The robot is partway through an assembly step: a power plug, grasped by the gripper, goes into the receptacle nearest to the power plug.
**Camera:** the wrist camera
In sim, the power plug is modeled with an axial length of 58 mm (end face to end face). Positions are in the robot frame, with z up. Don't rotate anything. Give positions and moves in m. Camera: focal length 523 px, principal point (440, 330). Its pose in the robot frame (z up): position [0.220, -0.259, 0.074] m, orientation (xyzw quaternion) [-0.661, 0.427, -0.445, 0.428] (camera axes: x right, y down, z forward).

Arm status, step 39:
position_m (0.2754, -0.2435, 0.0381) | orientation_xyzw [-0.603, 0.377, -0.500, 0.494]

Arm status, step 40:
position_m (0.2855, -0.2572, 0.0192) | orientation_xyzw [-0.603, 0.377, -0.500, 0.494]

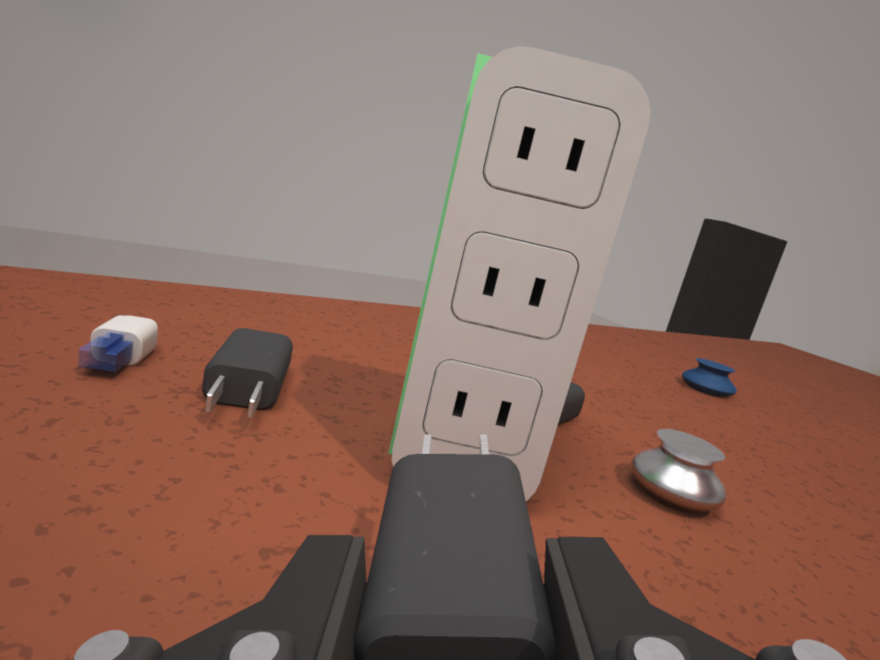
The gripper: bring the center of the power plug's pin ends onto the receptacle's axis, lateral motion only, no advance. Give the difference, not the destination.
(0.0017, -0.0076, -0.0006)

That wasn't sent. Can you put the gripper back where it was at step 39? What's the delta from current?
(-0.0101, 0.0137, 0.0189)
